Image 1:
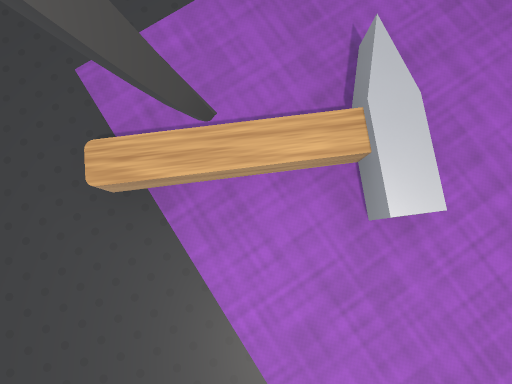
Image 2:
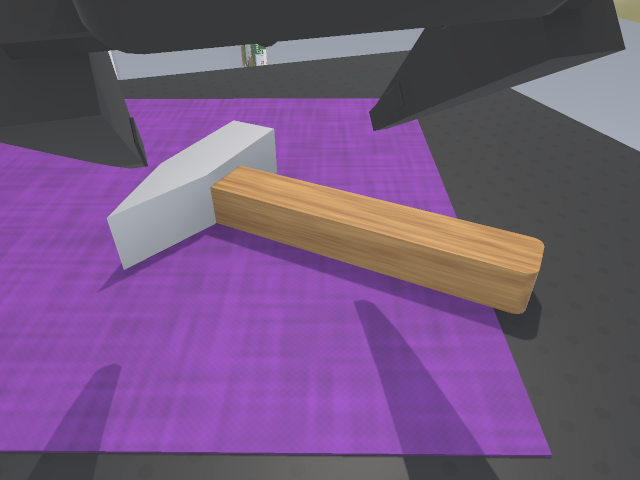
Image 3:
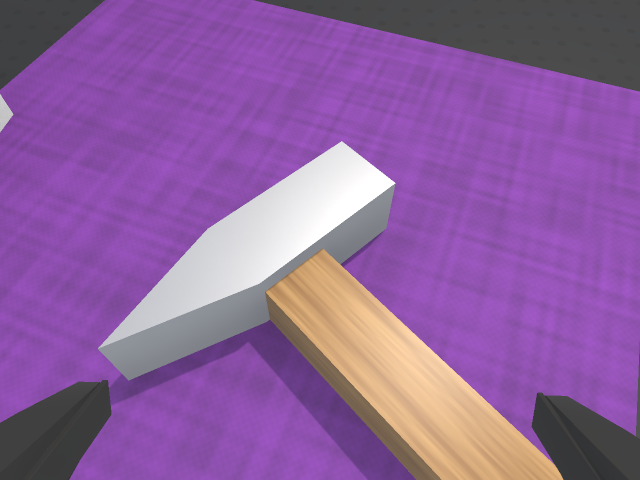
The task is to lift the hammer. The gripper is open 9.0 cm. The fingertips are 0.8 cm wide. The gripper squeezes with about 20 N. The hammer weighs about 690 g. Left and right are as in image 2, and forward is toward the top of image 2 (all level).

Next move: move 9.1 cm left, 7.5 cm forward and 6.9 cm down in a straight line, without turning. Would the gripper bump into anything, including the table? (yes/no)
yes
